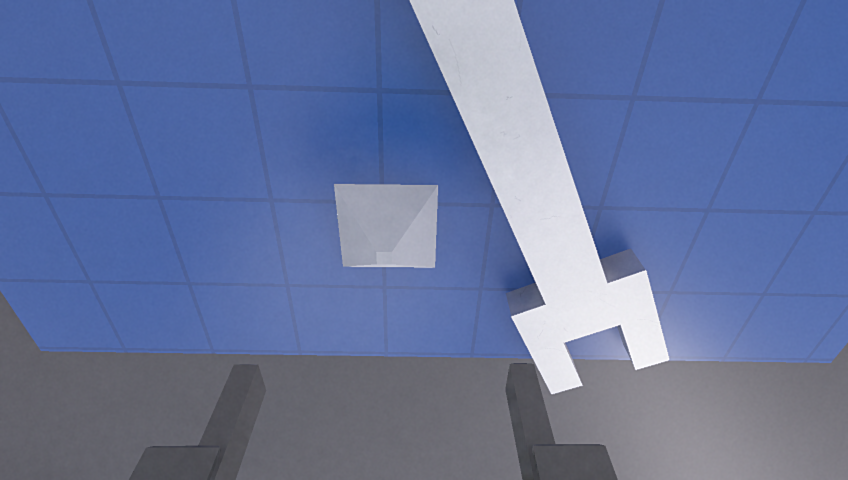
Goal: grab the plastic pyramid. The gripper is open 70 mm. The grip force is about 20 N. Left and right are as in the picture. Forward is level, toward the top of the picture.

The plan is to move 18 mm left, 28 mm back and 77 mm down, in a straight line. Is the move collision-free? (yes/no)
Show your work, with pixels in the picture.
Path of the gripper's tip: (385, 372) to (361, 279)
Height above the table: 62 mm to -15 mm
After 68 mm, a finger hits the table at (448, 298).
Answer: no

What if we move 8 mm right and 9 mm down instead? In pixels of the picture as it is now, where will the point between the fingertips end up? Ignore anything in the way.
(414, 347)
